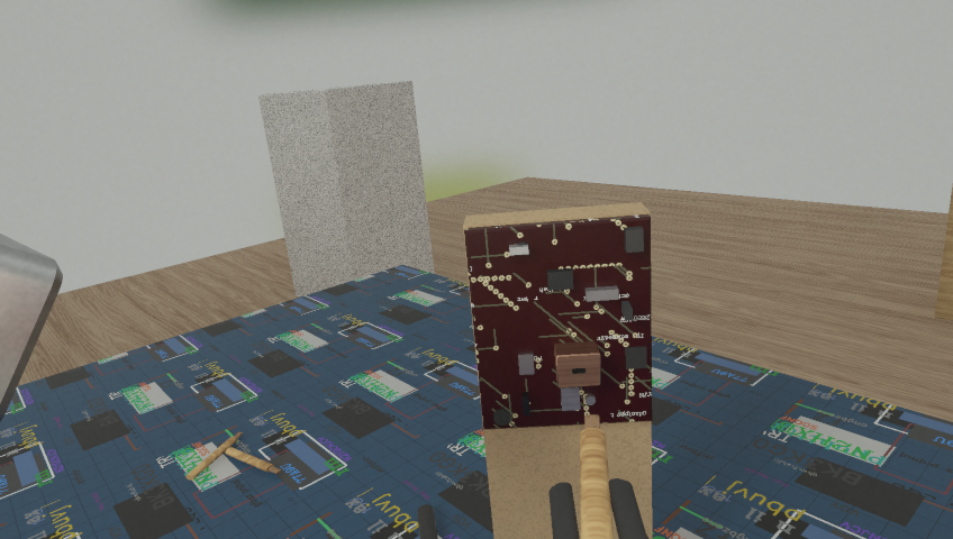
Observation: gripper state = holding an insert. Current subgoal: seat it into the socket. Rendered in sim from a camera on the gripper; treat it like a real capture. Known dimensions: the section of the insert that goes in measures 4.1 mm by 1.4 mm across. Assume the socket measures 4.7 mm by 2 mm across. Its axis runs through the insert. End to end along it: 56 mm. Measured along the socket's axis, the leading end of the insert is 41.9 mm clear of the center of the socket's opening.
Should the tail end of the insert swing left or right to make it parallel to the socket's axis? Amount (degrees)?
right, 6 degrees
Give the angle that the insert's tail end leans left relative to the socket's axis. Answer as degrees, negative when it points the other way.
6
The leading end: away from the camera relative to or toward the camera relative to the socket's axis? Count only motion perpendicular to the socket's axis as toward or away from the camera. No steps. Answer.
toward
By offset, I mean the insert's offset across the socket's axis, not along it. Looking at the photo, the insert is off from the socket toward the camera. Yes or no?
Yes
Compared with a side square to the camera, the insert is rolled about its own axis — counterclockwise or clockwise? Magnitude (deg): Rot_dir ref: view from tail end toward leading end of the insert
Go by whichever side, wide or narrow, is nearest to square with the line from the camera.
clockwise, 1 degree
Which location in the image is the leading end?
(591, 416)
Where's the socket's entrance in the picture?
(578, 370)
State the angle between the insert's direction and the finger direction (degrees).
6 degrees
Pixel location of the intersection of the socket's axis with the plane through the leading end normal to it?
(594, 438)
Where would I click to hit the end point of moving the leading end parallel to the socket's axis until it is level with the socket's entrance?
(577, 352)
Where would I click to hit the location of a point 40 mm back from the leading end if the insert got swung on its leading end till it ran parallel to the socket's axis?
(613, 511)
